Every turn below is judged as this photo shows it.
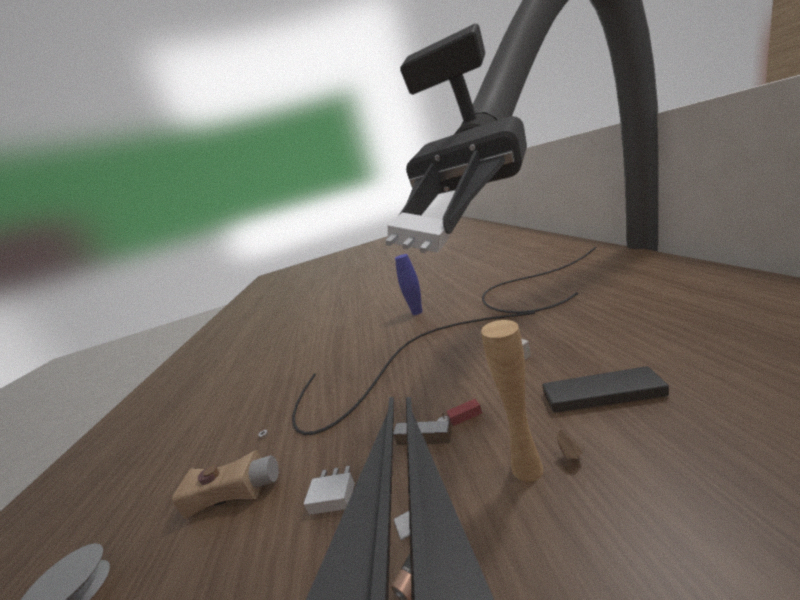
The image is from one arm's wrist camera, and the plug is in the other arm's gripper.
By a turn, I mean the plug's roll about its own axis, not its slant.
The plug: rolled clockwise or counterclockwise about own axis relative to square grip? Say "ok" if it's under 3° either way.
clockwise

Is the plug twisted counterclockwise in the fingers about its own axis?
no
